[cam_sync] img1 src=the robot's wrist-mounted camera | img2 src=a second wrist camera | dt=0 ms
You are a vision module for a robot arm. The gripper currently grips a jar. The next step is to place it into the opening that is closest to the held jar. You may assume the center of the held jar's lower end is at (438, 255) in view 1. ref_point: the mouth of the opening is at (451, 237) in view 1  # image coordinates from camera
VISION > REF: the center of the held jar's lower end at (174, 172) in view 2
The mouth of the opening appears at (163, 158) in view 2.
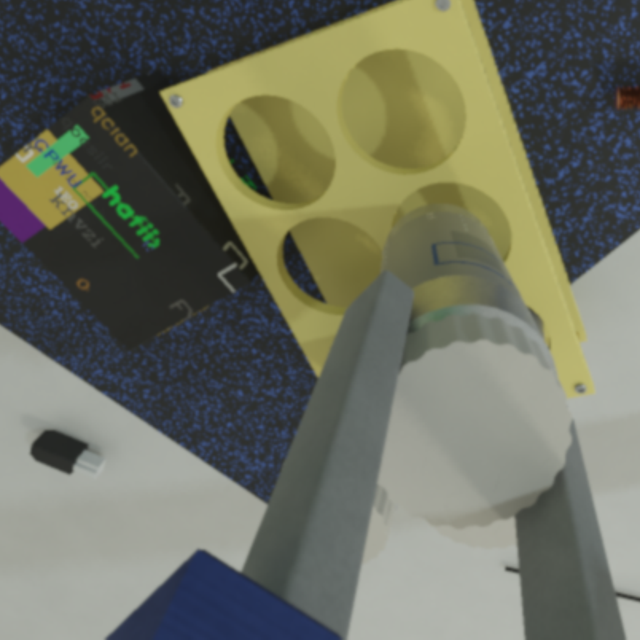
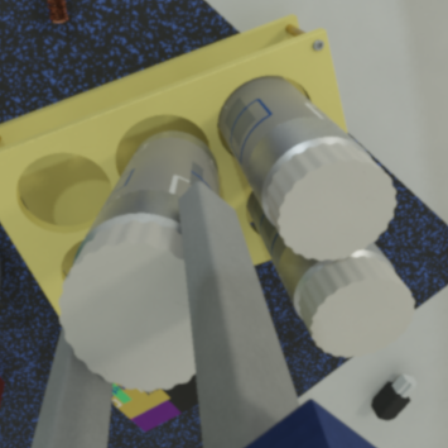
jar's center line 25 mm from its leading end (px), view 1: (442, 279)
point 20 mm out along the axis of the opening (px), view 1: (444, 264)
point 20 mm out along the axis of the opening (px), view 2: (168, 179)
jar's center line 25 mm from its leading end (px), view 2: (169, 191)
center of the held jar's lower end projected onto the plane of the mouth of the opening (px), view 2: (172, 165)
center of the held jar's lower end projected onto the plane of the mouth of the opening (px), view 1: (441, 246)

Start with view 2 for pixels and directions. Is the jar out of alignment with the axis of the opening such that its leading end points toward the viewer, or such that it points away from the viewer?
away

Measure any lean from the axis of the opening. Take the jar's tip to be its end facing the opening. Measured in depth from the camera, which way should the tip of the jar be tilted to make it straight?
Toward the camera

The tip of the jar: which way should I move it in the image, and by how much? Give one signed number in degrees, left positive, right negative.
10°

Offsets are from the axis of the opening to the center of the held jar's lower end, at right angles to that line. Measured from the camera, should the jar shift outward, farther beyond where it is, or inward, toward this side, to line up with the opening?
Inward

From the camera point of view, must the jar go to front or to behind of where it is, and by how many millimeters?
To front, 5 mm

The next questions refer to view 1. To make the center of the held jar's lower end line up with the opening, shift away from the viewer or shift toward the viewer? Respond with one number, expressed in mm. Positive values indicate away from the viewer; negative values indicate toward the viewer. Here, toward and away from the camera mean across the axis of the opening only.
-6
